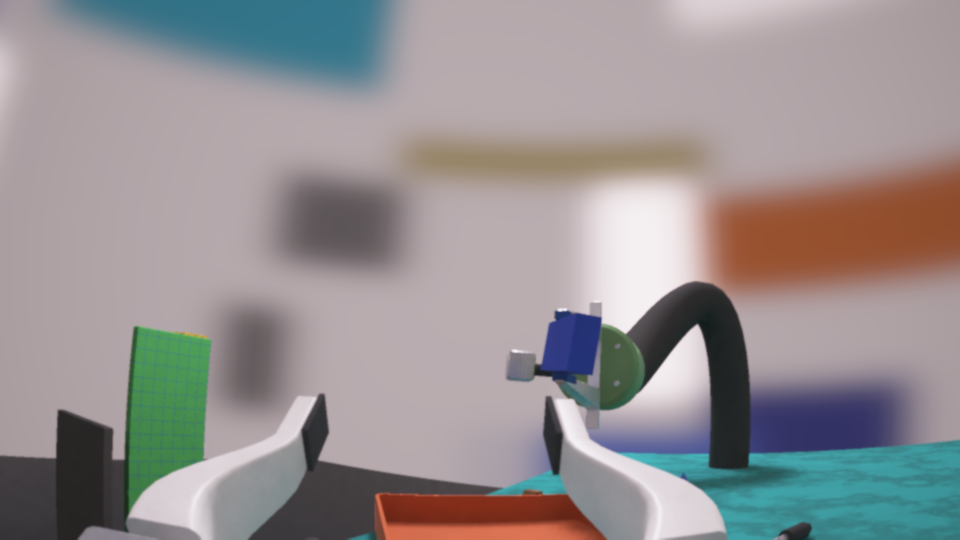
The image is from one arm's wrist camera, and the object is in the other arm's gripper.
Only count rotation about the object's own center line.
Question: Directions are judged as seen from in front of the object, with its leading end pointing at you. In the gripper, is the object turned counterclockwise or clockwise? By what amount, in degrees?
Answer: clockwise, 7.1°
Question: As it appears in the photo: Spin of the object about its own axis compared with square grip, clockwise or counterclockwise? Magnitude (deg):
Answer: clockwise, 7.1°
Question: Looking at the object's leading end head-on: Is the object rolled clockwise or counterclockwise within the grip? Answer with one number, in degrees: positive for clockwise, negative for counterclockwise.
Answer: 7.1
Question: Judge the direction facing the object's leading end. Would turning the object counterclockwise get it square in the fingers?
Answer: yes
